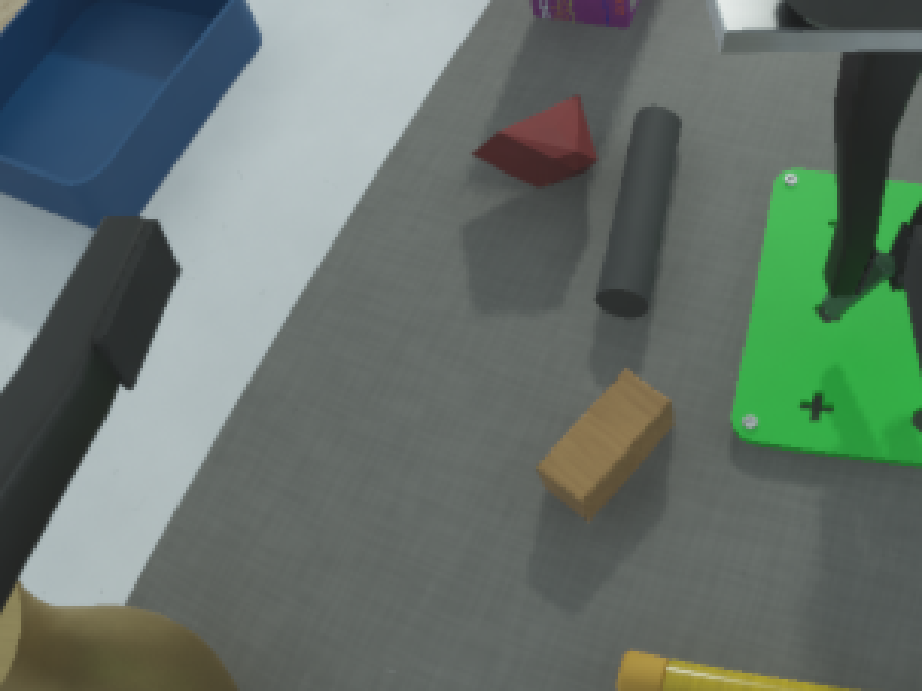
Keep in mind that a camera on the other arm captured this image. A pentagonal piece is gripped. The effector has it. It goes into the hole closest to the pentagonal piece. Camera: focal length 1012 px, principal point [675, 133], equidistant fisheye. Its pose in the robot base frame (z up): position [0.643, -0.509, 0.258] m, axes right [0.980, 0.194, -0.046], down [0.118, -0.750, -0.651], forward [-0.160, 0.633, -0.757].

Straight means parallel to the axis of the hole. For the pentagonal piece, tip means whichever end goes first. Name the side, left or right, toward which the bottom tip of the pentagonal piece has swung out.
left

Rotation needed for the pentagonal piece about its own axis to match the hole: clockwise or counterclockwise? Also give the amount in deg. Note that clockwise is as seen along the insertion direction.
Unclear from this view: somewhere between 25° clockwise and 6° counterclockwise. A closer look or another angle would help.
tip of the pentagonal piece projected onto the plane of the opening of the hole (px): [827, 325]
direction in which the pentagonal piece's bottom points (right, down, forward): [-0.48, 0.58, 0.65]

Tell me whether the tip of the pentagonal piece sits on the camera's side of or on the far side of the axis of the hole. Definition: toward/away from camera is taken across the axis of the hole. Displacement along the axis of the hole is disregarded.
camera's side

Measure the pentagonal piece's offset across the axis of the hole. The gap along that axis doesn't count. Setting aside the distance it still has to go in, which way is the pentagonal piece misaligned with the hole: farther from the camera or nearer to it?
Nearer
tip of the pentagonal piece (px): [830, 307]
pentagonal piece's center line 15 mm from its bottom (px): [861, 282]
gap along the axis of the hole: 1.12 cm
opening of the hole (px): [829, 310]

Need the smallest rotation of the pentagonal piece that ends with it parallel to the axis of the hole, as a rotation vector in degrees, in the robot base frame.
[7, -30, 0]

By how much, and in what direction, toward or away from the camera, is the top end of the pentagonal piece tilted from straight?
9° away from the camera

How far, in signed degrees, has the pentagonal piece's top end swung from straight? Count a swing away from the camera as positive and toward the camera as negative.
+9°
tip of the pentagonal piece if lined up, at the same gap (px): [832, 291]

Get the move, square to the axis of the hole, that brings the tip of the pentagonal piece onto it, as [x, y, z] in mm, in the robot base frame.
[0.0, 5.5, 0.0]
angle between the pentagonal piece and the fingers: 22°
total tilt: 31°
